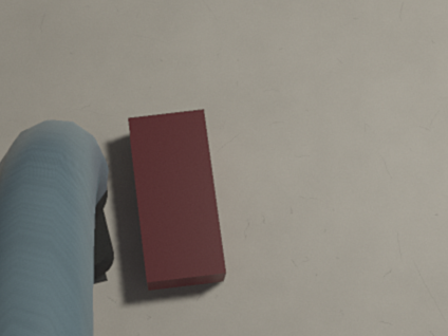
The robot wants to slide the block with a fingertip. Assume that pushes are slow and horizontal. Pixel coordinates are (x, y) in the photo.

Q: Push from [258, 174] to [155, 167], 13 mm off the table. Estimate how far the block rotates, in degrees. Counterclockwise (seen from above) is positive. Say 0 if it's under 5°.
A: 36
